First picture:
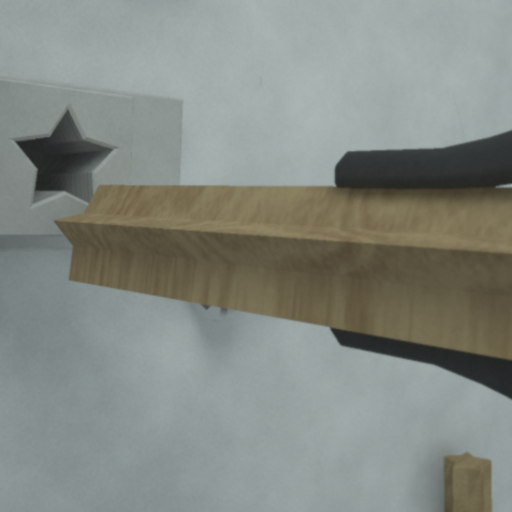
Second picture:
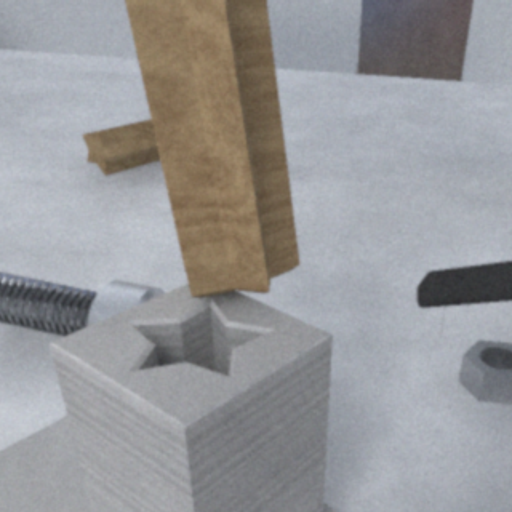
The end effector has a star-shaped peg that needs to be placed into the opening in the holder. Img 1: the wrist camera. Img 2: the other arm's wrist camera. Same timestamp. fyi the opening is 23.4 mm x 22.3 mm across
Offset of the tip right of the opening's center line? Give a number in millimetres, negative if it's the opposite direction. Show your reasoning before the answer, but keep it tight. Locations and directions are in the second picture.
Tip at [240, 279], opening at [196, 337]
Gap along the axis ≈ 2.6 mm
Pushed straight in, it lands at [240, 291]
Its miss has a component of 47.2 px right
Scale that way ≈ 5.61 px/mm
Offset = 47.2 / 5.61 = 8.4 mm
=> 8.4

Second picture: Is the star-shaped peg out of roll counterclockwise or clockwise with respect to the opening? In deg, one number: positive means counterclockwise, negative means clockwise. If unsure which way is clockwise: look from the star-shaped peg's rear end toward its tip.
0

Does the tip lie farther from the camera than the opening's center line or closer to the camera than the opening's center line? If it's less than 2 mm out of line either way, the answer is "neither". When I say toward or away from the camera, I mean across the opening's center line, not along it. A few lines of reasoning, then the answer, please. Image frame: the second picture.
The second picture: tip at [240, 279], opening at [196, 337]
The first picture: tip at [94, 236], opening at [67, 161]
Let g be the gap along the axis, d the offset away from the second picture's camera, and s the offset to the right in the second picture
s ≈ 8.4 mm
In the second picture it looks 10.4 mm out along the axis: 0.85 g + 0.52 d - 0.02 s = 10.4
In the first picture it looks 17.6 mm across the axis (down is positive): 0.76 d + 0.64 s = 17.6
Solving: g = 2.6 mm, d = 16.1 mm
=> farther

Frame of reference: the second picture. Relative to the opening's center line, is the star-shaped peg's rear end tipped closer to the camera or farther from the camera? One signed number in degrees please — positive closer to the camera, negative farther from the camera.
-8

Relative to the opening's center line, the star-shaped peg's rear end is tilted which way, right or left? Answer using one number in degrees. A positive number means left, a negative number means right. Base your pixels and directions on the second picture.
7

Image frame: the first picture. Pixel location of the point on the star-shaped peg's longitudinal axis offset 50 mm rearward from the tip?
[254, 251]

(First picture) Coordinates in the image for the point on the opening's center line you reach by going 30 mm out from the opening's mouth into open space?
[126, 157]

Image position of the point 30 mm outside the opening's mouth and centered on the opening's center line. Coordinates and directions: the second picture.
[179, 158]

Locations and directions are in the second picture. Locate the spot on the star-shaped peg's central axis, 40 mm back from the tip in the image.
[197, 42]

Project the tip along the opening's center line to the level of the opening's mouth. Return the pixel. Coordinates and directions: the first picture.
[90, 235]
